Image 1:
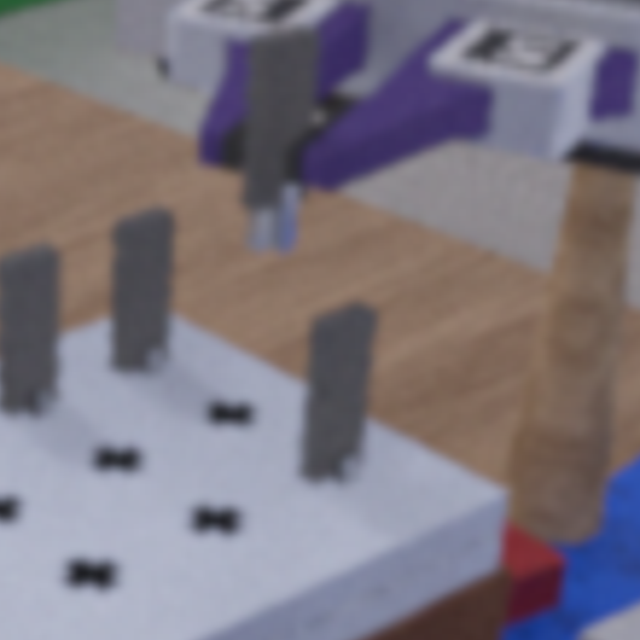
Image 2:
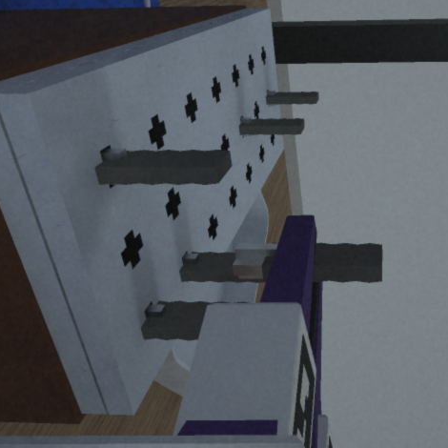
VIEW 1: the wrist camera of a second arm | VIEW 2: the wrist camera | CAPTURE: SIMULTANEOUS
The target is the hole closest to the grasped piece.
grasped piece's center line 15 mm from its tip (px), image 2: (320, 261)
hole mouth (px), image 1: (230, 414)
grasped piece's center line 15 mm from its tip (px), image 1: (278, 125)
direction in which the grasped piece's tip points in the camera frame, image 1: [-0.01, 0.85, 0.53]
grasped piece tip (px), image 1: (270, 243)
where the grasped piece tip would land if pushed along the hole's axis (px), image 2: (119, 259)
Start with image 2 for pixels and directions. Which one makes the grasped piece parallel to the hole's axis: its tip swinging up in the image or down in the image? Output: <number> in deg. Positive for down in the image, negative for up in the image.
0
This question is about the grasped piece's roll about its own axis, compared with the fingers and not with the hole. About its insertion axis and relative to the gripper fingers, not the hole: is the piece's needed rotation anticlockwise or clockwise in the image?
anticlockwise
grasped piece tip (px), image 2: (238, 260)
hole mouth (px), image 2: (132, 249)
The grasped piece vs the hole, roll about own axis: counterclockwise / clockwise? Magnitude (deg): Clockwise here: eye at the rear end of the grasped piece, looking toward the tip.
4° clockwise
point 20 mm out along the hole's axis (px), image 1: (239, 267)
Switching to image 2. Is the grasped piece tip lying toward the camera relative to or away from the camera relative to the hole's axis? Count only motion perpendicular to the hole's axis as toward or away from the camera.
toward
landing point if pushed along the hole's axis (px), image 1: (259, 406)
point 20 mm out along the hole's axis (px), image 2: (234, 250)
